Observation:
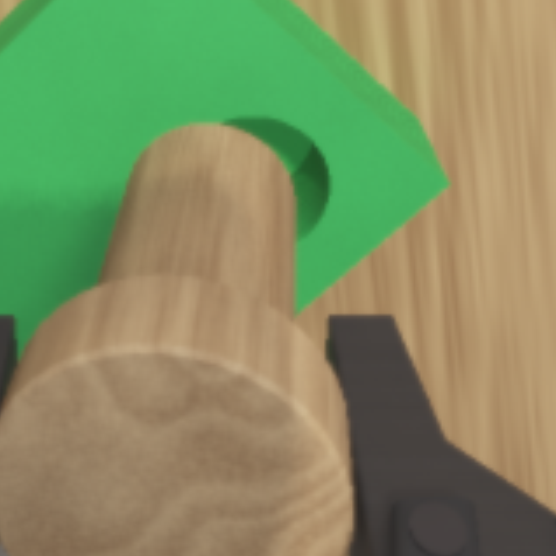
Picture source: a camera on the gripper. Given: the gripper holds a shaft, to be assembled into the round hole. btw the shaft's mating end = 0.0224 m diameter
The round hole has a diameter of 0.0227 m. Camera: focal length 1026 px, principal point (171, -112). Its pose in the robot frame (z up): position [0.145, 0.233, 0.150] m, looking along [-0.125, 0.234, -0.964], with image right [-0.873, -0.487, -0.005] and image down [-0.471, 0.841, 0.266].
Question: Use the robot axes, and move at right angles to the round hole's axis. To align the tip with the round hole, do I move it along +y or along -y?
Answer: +y
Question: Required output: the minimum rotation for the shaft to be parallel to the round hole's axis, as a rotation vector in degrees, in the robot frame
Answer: [3, -6, 0]
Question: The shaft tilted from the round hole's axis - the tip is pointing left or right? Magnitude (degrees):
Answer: 7° right
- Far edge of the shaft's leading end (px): (217, 251)
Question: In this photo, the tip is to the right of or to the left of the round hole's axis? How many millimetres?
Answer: 5.6 mm left
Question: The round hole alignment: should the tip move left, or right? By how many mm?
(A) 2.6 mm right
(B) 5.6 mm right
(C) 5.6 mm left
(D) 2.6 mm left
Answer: B
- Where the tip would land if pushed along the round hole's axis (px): (209, 160)
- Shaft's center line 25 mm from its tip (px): (193, 313)
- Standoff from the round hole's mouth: 8.2 mm
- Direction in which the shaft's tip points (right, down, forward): [0.12, -0.26, 0.96]
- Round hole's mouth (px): (251, 187)
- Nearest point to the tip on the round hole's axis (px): (255, 220)
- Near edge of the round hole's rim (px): (245, 116)
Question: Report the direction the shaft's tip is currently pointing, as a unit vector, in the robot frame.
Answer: [-0.10, -0.05, -0.99]
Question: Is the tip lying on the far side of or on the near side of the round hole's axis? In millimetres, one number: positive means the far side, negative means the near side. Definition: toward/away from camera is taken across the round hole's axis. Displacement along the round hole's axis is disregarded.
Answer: -4.9
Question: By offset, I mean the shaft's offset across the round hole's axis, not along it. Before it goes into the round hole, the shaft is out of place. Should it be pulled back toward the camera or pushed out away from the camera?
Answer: Pushed out
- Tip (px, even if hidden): (211, 192)
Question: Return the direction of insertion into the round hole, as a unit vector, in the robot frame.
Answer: [0.00, 0.00, -1.00]
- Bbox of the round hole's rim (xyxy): [173, 116, 330, 255]
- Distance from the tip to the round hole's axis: 7.5 mm
